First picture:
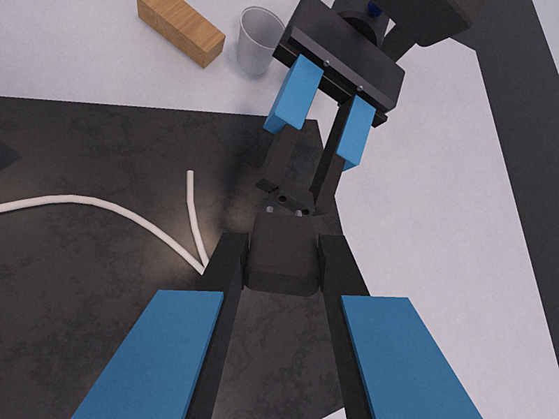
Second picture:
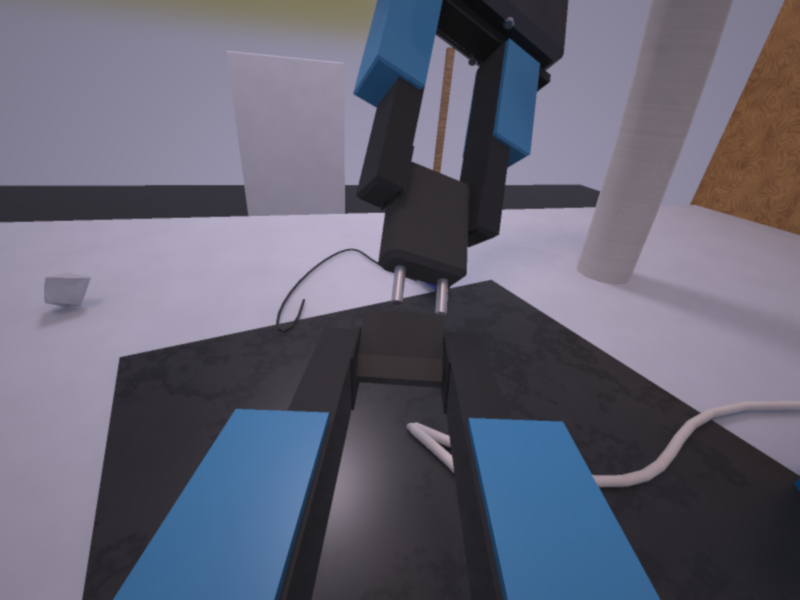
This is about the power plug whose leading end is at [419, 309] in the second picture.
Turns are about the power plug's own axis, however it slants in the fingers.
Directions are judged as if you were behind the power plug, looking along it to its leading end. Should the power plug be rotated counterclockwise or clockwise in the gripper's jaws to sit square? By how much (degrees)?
7.4° counterclockwise

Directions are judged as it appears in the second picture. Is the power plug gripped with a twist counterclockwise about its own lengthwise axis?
yes
